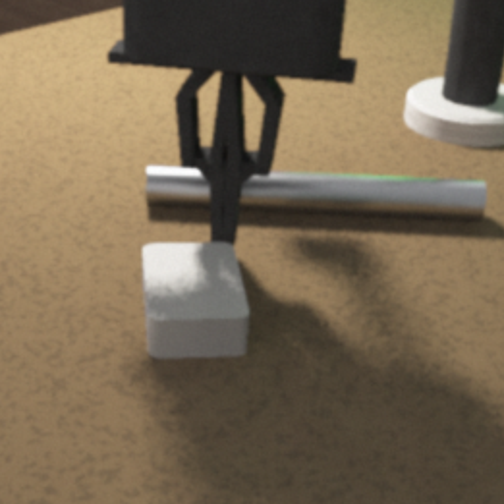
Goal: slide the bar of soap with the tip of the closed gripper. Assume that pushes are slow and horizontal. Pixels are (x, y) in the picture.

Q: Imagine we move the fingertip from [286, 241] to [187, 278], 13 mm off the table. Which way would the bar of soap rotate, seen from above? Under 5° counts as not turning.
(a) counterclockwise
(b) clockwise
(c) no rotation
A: a
